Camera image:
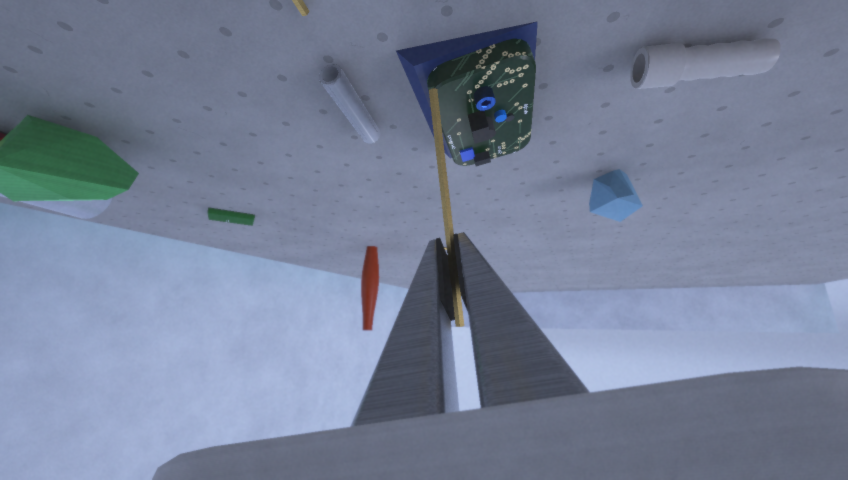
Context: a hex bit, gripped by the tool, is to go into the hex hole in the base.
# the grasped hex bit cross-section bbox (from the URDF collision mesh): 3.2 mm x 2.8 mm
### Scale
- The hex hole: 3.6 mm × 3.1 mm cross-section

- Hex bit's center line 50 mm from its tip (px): (450, 239)
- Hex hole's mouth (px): (486, 103)
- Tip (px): (433, 90)
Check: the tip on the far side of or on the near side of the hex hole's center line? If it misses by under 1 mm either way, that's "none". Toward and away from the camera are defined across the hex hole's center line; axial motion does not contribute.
Near side
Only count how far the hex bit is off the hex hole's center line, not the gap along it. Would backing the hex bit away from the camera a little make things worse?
No
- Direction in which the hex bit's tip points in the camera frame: [-0.11, -0.99, 0.08]
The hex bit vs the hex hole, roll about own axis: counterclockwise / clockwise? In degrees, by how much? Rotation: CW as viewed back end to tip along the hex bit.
Unclear from this view: somewhere between 33 degrees clockwise and 10 degrees counterclockwise. A closer look or another angle would help.
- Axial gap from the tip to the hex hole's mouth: 0.0015 m
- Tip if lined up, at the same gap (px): (486, 107)
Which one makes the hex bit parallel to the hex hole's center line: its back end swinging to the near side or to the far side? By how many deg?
Near side, 12 degrees
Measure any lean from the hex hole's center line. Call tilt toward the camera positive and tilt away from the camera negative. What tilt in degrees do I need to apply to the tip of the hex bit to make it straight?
-12°
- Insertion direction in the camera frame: [-0.18, -0.94, 0.31]
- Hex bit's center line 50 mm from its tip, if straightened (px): (464, 229)
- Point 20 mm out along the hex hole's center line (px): (499, 149)
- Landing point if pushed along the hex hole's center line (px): (432, 86)
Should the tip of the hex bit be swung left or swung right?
It should be swung left.
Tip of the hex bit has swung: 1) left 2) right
2
